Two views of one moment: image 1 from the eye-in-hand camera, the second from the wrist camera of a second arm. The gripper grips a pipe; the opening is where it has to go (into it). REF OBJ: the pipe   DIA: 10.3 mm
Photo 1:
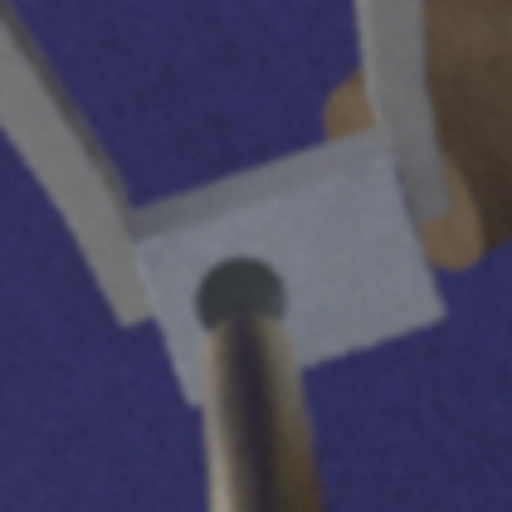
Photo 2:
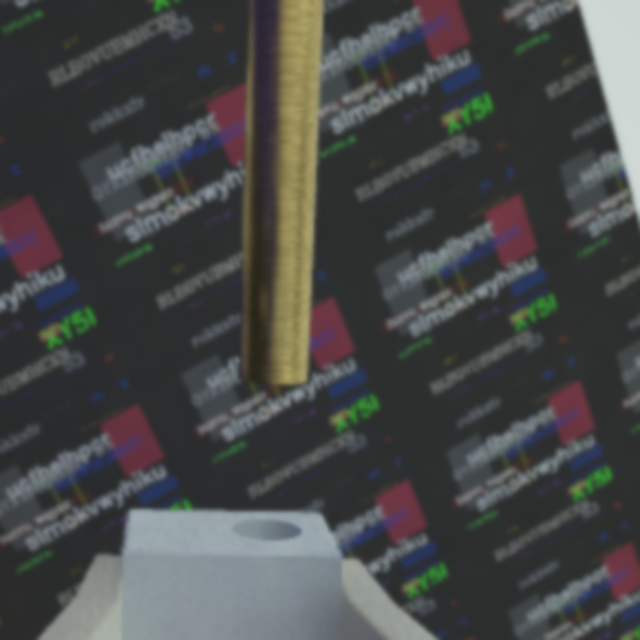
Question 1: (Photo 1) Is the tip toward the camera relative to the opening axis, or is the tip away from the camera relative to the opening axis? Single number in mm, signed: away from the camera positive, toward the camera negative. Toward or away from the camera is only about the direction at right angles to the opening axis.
0
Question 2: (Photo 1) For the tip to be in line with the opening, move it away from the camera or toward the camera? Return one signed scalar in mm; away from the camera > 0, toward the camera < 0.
0
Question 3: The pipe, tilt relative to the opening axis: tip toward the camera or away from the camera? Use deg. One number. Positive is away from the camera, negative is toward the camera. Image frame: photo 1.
0
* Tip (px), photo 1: (249, 359)
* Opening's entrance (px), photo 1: (241, 301)
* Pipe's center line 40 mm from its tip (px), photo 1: (266, 488)
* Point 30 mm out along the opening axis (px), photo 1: (251, 376)
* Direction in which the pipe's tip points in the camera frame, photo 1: [-0.03, -0.25, 0.97]
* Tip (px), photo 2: (272, 378)
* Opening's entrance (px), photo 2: (267, 529)
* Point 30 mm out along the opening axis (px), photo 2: (273, 337)
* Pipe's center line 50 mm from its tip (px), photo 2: (285, 28)
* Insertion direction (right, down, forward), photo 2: [-0.01, 0.98, 0.20]
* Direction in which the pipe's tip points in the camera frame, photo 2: [-0.01, 0.98, 0.20]
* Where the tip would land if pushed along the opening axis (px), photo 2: (267, 529)
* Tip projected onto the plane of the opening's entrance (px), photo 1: (241, 301)
